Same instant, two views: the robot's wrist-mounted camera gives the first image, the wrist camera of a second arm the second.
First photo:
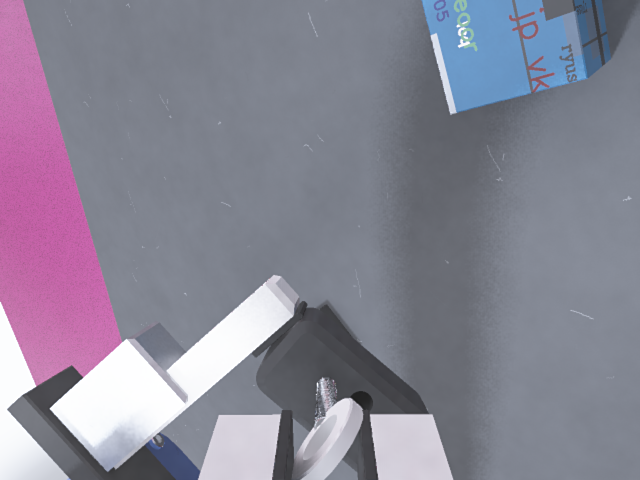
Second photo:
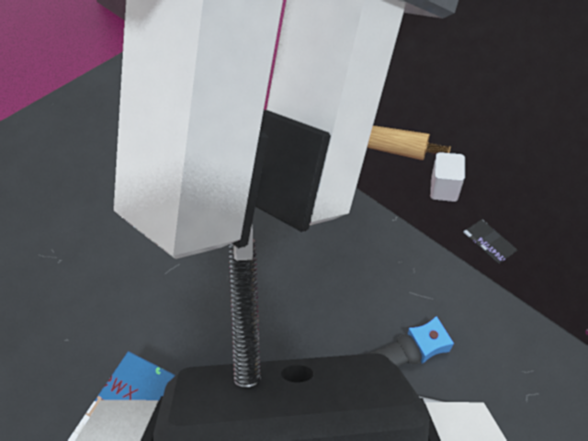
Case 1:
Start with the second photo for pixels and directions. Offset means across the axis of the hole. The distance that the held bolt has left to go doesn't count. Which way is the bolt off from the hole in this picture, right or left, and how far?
Left, 7.6 mm
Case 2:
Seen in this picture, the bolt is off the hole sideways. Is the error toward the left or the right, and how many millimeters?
Toward the left, 7.6 mm
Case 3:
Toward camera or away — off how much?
2.4 mm toward the camera.
